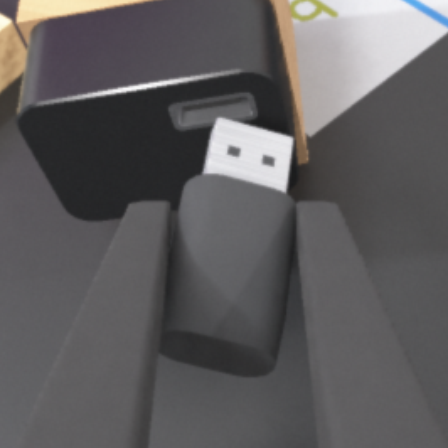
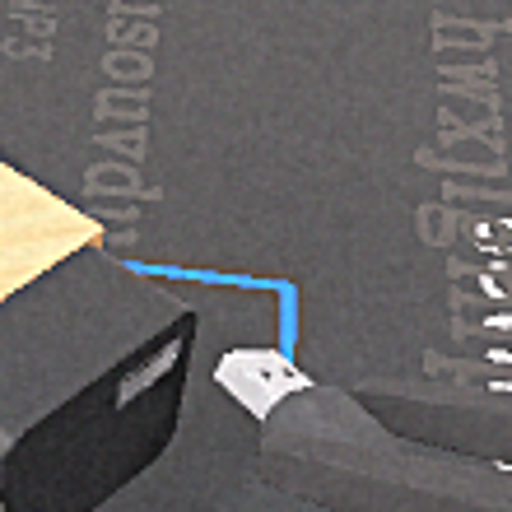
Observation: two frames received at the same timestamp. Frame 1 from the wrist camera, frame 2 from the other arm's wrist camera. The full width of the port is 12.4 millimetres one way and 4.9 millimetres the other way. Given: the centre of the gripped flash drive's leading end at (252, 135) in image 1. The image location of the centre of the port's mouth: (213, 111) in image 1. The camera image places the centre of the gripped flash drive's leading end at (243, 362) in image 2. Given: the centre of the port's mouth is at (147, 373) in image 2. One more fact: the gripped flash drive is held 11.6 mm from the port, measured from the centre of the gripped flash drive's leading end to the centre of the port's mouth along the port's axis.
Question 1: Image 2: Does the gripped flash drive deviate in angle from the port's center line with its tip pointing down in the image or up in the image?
Up
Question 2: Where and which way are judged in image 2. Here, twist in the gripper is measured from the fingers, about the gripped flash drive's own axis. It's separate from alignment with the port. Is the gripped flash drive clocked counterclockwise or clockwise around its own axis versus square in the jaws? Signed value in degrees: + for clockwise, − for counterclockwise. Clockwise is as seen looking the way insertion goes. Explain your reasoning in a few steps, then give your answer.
Across its tip, its midline runs from (236, 374) to (250, 350)
Square in the fingers, that would run from (238, 374) to (248, 350)
So it's rolled about 14° clockwise
So: 14
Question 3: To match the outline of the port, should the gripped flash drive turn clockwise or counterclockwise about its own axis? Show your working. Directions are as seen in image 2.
Across its tip, its midline runs from (236, 374) to (250, 350)
Matched to the port, that would run from (241, 373) to (246, 351)
So it's rolled about 25° clockwise
So: Counterclockwise
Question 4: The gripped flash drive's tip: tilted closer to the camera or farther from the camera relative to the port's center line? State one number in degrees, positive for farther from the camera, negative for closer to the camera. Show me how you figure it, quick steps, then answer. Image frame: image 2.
If it were straight, the gripped flash drive would be seen about 69° from end-on
It's seen about 63° from end-on
Its tail end leans 69 - 63 = 6° closer to the camera, so its tip points farther from the camera
So: 6
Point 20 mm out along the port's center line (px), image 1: (215, 208)
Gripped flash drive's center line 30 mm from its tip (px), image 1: (222, 308)
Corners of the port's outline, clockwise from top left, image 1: (173, 107), (247, 95), (252, 115), (180, 126)
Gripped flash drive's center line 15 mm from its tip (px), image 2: (312, 424)
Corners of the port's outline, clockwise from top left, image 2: (123, 381), (176, 342), (171, 364), (119, 404)
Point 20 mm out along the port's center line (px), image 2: (251, 443)
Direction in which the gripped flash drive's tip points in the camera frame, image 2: [-0.57, -0.62, 0.55]
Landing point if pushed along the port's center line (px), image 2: (183, 322)
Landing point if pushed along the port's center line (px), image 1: (249, 80)
